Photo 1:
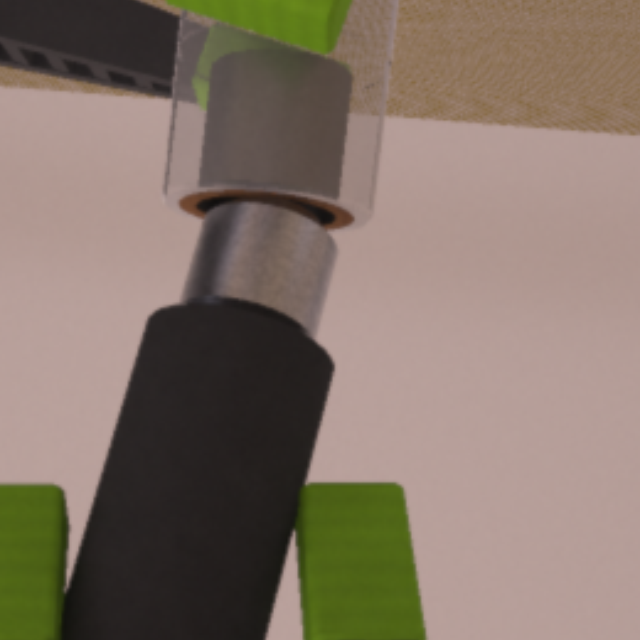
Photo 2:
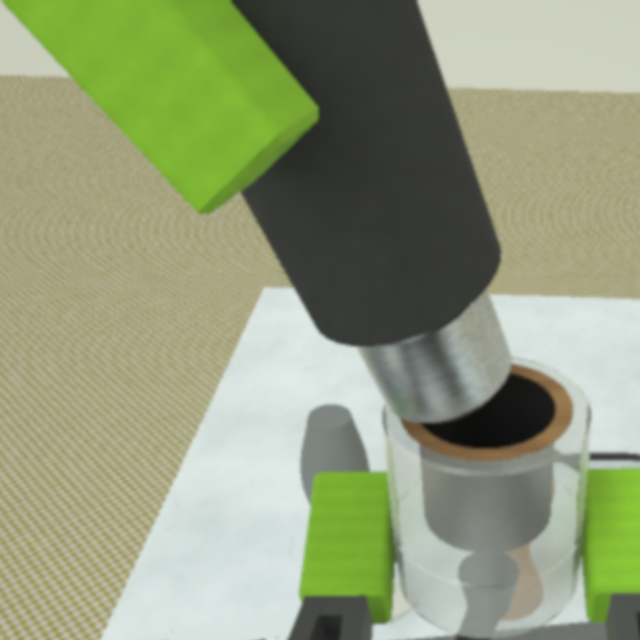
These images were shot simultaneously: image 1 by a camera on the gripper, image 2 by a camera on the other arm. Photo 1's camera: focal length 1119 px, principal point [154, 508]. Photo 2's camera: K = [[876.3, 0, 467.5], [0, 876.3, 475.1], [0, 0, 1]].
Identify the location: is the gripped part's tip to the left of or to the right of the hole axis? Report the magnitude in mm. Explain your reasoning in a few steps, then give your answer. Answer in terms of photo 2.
Tip at [453, 388], hole at [486, 407]
Gap along the axis ≈ 1.6 mm
Pushed straight in, it lands at [453, 401]
Its miss has a component of 32.5 px left
Scale that way ≈ 9.56 px/mm
Offset = 32.5 / 9.56 = 3.4 mm
So: 3.4 mm left
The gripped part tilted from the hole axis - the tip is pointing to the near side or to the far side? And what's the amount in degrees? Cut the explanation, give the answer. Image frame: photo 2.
7° to the far side
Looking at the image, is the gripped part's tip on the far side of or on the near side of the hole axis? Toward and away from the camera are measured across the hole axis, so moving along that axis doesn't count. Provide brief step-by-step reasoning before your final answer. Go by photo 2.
Photo 2: tip at [453, 388], hole at [486, 407]
Photo 1: tip at [274, 221], hole at [265, 212]
Let g be the gap along the axis, d the offset away from photo 2's camera, and s the offset to the right in photo 2
s ≈ -3.4 mm
In photo 2 it looks 2.0 mm out along the axis: 0.82 g + 0.57 d + 0.01 s = 2.0
In photo 1 it looks 1.0 mm across the axis (right is positive): 1.0 d + 0.09 s = 1.0
Solving: g = 1.6 mm, d = 1.3 mm
So: Far side
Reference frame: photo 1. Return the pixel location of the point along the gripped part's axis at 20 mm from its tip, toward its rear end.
[223, 405]
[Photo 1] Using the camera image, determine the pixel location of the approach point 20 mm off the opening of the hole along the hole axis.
[243, 405]
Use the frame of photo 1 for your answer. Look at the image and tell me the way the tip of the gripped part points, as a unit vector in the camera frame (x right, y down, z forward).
[0.27, -0.94, 0.21]
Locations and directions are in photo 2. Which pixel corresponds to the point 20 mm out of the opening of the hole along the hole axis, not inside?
[483, 223]
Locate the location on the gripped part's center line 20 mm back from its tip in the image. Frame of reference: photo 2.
[380, 224]
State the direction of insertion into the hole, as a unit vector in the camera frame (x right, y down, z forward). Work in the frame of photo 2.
[0.02, 0.78, 0.63]
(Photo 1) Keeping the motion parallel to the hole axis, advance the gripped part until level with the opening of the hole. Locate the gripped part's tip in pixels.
[276, 205]
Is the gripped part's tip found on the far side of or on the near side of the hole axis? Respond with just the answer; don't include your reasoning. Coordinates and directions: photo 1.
Near side
